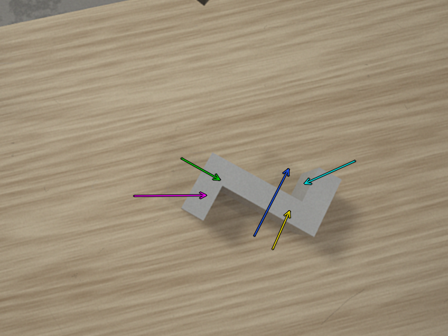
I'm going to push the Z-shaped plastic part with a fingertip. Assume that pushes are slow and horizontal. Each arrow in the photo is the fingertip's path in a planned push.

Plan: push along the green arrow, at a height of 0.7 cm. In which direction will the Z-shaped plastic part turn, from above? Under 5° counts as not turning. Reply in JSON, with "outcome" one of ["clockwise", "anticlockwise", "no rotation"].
{"outcome": "no rotation"}

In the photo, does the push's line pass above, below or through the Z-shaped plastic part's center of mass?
Through it

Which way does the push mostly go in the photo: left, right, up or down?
right

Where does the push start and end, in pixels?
From [181, 158] to [219, 179]
